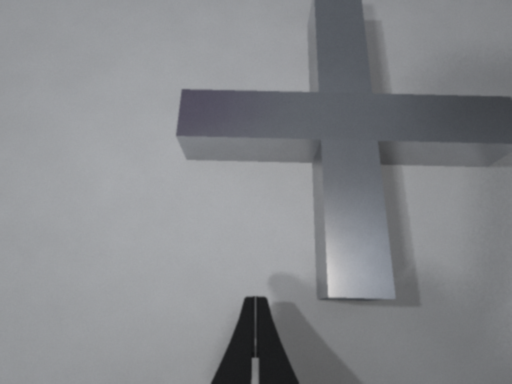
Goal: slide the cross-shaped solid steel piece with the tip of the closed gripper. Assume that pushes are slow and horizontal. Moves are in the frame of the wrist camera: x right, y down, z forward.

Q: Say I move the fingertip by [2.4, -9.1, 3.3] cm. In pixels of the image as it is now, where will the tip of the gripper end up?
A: [303, 99]

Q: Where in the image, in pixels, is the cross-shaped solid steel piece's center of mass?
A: [340, 129]

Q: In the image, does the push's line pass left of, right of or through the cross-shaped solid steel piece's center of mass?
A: Left of it

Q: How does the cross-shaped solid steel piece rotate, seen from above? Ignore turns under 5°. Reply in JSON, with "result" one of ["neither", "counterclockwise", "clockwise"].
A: {"result": "clockwise"}

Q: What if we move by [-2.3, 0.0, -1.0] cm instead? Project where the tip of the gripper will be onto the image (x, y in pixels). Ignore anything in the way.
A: [193, 307]
